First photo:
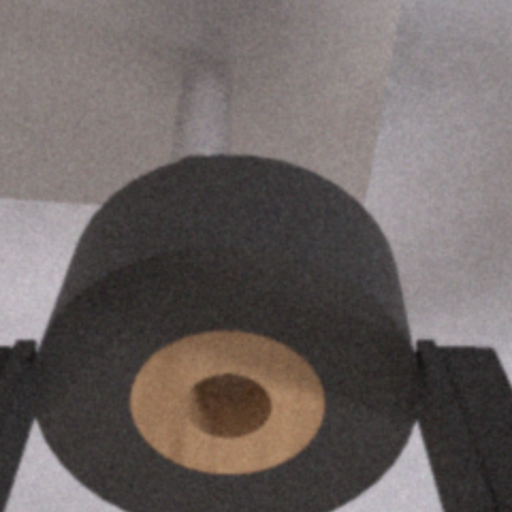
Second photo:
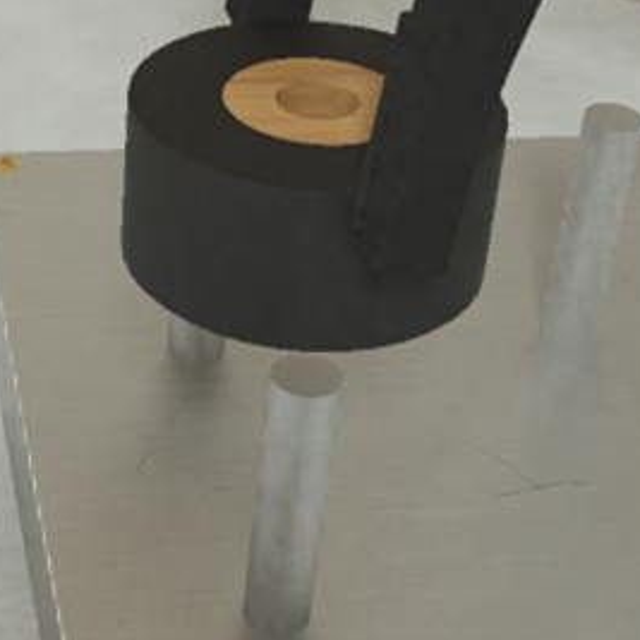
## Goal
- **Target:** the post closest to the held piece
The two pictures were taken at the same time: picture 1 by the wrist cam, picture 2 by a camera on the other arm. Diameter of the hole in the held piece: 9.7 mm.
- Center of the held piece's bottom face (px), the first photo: [236, 296]
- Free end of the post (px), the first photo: [198, 182]
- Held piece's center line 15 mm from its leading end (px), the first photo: [230, 374]
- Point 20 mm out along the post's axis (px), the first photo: [192, 257]
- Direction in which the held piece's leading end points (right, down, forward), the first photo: [-0.04, -0.52, 0.85]
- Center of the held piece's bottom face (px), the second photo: [302, 257]
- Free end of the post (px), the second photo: [306, 375]
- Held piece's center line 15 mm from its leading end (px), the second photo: [313, 142]
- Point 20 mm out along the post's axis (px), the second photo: [324, 241]
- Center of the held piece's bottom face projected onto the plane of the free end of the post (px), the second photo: [283, 405]
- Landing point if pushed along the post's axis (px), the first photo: [236, 210]

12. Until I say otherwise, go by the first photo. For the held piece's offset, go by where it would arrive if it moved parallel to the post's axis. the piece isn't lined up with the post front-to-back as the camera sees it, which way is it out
back, away from the camera

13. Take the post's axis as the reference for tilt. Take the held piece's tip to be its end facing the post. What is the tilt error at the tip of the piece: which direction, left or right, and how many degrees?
Right, 2°

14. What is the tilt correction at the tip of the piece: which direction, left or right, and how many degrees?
Left, 2°

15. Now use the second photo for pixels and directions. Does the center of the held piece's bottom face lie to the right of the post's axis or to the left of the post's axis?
Left

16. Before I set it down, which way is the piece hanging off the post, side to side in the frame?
Left
